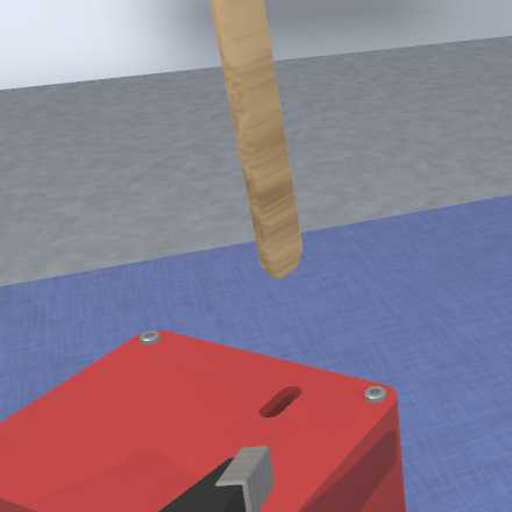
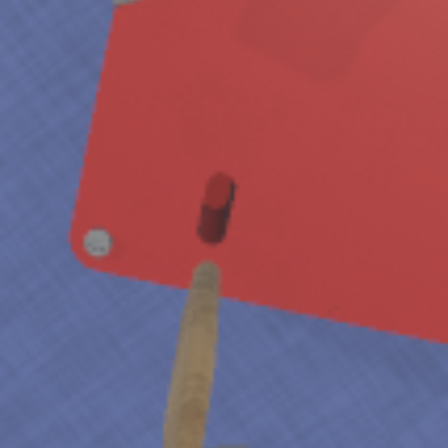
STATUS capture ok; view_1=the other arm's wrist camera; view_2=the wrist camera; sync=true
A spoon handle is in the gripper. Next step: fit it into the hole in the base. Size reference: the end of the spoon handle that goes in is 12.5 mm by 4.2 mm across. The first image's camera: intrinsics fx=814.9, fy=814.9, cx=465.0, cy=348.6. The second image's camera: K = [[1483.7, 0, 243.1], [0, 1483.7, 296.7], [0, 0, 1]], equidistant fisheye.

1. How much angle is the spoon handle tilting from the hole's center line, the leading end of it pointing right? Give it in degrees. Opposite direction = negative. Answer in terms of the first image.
+1
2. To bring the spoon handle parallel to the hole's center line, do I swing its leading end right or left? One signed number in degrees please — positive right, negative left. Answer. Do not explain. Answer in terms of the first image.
-1
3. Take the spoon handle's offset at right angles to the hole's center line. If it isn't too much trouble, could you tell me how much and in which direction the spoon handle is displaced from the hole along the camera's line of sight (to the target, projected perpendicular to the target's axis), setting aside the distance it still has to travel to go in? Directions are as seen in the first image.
6.4 mm away from the camera
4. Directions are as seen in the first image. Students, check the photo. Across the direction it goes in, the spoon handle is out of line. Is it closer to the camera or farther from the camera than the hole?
Farther
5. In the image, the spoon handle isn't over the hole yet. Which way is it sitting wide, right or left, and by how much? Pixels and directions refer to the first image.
Right, 5.5 mm
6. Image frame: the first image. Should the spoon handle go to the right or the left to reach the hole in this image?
The left
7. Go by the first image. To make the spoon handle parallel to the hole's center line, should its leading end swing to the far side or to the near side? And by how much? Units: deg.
2 degrees to the near side
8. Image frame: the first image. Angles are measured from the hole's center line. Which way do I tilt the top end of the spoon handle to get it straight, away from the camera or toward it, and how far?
Away from the camera, 2 degrees
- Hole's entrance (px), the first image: [280, 401]
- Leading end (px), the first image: [284, 272]
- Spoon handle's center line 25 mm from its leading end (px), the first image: [266, 166]
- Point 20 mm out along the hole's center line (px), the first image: [268, 328]
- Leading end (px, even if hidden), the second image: [201, 293]
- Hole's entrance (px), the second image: [216, 208]
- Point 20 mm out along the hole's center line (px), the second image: [213, 231]
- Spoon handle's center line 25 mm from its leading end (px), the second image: [197, 329]
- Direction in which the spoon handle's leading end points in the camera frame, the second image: [0.00, -0.21, 0.98]
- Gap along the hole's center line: 30.3 mm
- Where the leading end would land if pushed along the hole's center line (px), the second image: [206, 252]
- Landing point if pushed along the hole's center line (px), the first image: [301, 383]
